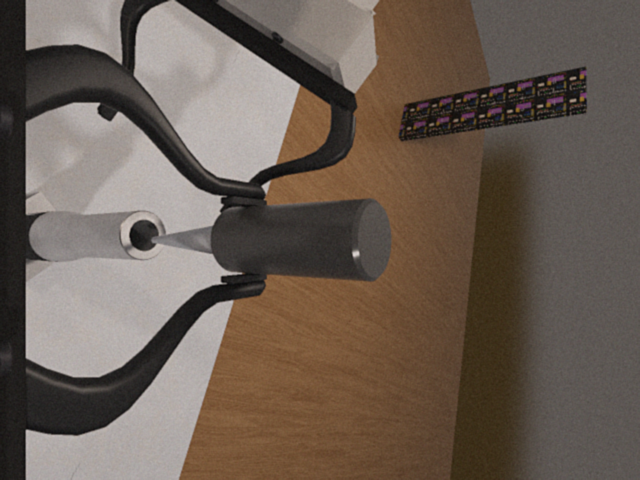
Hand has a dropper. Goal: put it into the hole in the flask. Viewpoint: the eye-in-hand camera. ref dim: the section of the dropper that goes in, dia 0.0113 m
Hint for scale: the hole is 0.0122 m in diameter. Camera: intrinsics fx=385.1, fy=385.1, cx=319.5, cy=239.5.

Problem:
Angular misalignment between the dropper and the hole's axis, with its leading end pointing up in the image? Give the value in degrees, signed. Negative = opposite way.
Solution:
0
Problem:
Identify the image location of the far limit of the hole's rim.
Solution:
(159, 235)
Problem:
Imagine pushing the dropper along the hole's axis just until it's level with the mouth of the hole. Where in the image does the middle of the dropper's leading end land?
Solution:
(145, 239)
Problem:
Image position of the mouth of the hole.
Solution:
(144, 235)
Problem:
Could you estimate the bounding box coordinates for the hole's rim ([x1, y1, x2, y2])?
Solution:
[128, 219, 159, 251]
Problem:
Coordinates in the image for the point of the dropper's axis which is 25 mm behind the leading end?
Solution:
(197, 239)
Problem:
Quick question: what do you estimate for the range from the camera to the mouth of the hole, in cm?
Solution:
16.1 cm
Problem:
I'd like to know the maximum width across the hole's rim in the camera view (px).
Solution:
32
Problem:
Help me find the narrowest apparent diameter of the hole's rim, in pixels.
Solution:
30
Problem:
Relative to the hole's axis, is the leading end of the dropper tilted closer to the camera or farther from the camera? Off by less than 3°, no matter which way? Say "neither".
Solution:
neither
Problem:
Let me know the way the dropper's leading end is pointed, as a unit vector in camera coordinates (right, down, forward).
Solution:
[-0.83, 0.00, 0.56]
